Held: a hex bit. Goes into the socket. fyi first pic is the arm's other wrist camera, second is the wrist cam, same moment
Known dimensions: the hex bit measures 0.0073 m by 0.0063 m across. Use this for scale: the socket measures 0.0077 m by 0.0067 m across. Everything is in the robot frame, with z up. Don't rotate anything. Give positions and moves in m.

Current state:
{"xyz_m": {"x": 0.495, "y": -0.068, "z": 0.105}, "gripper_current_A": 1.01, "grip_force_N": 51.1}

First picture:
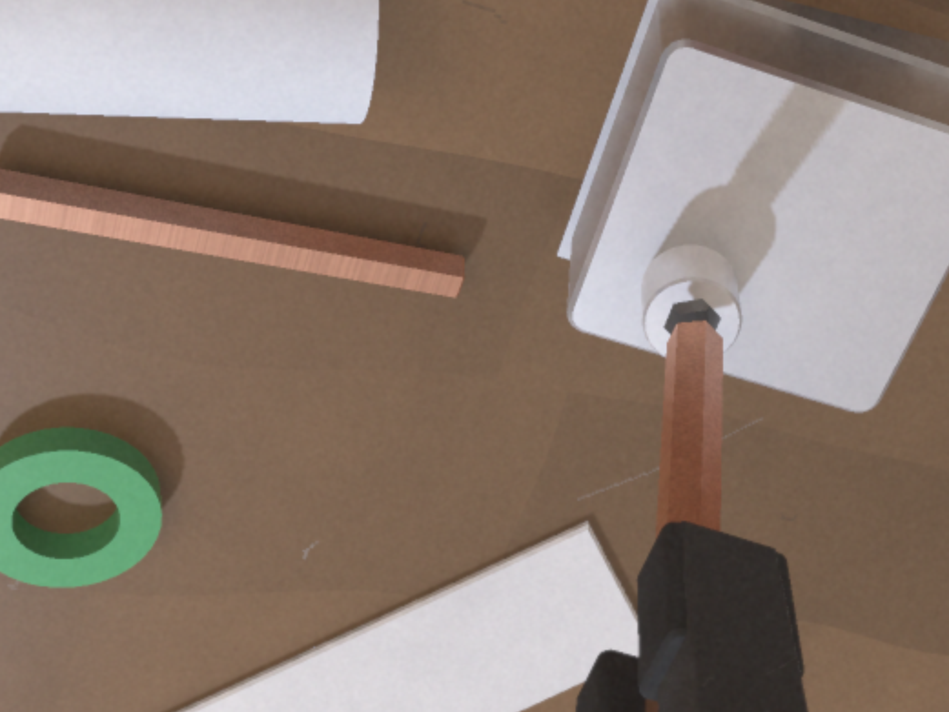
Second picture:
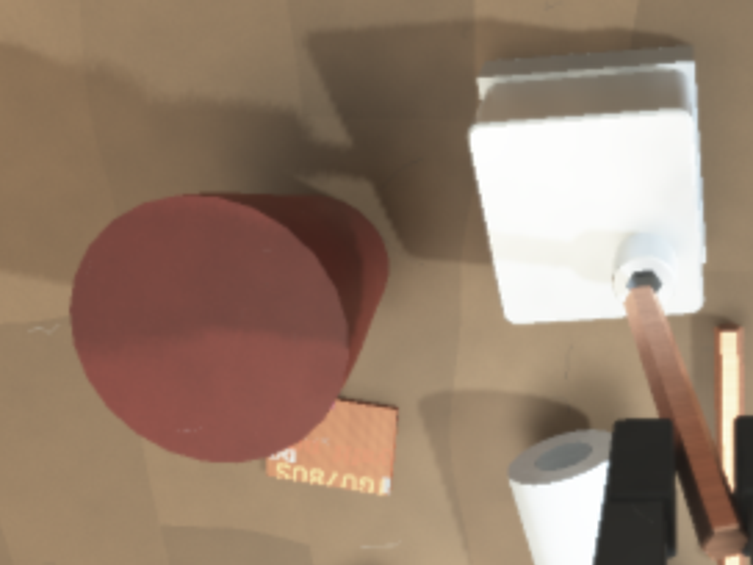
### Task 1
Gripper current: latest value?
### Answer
1.01 A
